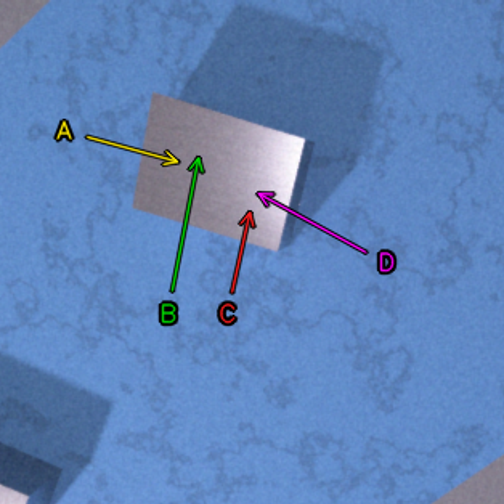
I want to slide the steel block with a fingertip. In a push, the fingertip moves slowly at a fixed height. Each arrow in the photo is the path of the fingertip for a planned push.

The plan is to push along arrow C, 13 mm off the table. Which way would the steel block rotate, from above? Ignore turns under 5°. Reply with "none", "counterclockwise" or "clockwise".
counterclockwise

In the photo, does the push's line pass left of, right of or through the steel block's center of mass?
Right of it

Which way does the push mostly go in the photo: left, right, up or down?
up

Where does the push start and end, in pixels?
From [232, 292] to [249, 212]
